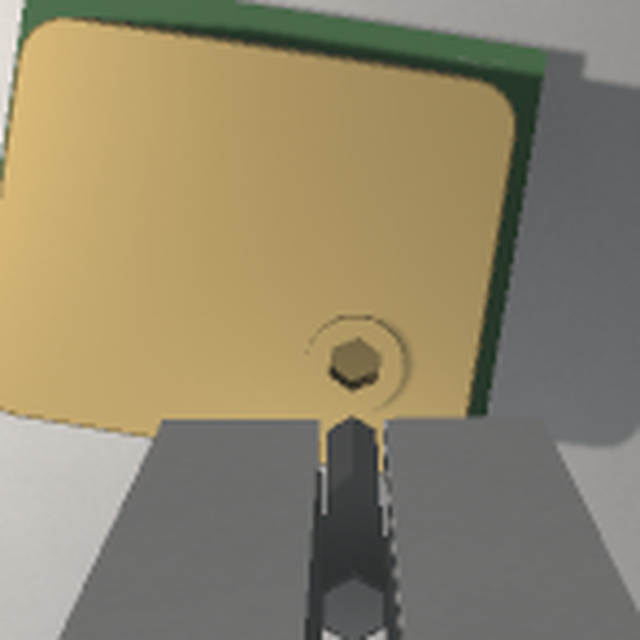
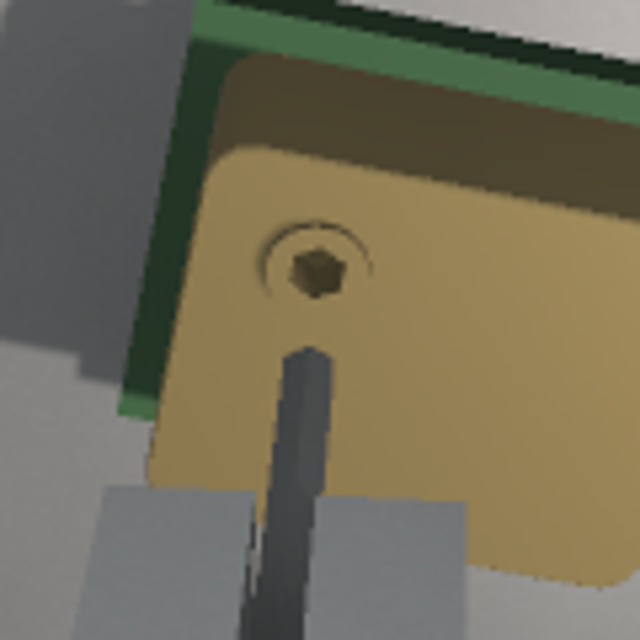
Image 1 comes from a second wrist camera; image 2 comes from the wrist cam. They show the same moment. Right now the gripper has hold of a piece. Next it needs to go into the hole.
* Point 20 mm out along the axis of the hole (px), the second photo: [303, 400]
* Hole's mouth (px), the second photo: [317, 273]
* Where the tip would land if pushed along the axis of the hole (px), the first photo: [352, 393]
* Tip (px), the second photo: [309, 368]
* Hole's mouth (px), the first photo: [355, 364]
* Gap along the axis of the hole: 19 mm
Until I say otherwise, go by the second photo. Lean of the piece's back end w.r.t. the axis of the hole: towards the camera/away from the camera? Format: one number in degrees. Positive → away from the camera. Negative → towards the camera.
0
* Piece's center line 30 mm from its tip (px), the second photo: [283, 606]
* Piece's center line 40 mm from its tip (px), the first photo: [353, 599]
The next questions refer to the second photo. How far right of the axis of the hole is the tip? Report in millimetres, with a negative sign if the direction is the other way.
0
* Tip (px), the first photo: [352, 442]
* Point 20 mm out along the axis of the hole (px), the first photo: [355, 411]
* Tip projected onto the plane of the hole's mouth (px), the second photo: [321, 246]
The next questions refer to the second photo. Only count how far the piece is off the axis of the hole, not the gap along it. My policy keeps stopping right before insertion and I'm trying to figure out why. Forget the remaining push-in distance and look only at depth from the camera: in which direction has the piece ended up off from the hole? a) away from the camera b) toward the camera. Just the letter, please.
b
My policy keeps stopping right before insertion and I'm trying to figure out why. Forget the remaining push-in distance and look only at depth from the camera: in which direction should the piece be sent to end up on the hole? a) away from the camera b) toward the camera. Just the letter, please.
a
